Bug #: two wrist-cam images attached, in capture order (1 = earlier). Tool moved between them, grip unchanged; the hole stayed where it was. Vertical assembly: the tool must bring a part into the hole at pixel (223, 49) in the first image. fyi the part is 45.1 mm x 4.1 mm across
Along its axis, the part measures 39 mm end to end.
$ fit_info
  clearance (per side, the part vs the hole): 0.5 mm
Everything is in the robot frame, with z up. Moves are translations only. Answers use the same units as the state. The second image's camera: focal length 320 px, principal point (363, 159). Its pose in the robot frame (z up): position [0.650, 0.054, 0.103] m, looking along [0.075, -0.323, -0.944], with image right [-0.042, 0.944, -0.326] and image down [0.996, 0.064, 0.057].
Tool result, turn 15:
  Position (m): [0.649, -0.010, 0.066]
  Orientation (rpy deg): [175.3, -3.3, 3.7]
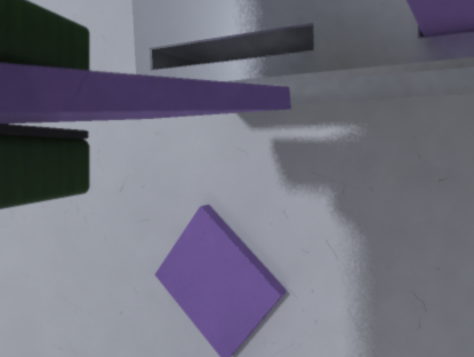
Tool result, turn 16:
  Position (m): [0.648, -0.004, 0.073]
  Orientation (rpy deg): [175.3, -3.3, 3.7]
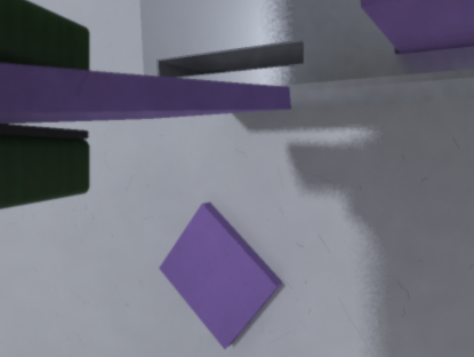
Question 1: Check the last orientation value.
[175.3, -3.3, 3.7]

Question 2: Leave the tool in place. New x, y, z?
[0.648, -0.004, 0.073]

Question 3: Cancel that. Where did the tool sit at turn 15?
[0.649, -0.010, 0.066]
